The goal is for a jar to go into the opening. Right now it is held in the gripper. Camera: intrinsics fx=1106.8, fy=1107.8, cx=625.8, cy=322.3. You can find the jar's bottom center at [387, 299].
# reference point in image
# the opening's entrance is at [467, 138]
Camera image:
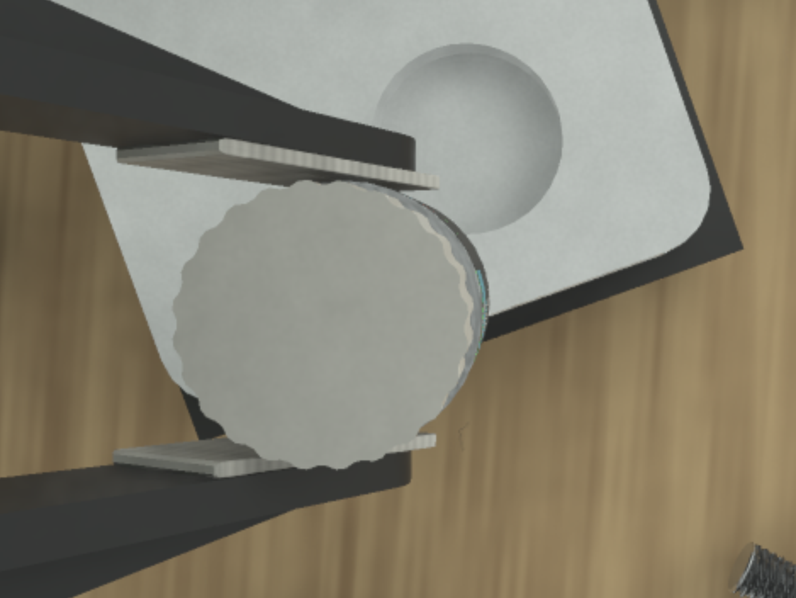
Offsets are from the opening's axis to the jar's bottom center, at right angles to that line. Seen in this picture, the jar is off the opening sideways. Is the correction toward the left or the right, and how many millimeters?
Toward the right, 9 mm

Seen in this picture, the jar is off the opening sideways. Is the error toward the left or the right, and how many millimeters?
Toward the left, 9 mm

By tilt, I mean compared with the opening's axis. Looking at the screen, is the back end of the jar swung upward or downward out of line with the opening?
downward

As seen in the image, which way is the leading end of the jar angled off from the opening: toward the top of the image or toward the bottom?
top

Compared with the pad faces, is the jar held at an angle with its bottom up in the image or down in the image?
up

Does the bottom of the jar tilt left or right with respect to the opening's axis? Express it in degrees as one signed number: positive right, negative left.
-2.5

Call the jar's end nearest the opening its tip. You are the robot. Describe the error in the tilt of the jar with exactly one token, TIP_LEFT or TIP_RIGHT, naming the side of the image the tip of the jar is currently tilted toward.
TIP_LEFT

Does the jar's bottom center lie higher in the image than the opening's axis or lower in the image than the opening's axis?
lower

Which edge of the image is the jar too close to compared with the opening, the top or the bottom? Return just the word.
bottom

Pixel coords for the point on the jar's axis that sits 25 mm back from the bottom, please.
[362, 309]

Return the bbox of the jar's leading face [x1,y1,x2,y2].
[297, 211, 475, 386]

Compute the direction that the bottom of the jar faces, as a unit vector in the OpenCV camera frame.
[-0.10, -0.07, 0.99]

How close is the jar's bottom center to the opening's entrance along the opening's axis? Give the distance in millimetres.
Unclear from nearly end-on: roughly 11 to 30 mm. A look from the side would settle it.

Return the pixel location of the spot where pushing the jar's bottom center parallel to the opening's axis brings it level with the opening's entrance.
[409, 301]

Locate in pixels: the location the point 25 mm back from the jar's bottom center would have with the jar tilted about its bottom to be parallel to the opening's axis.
[352, 296]
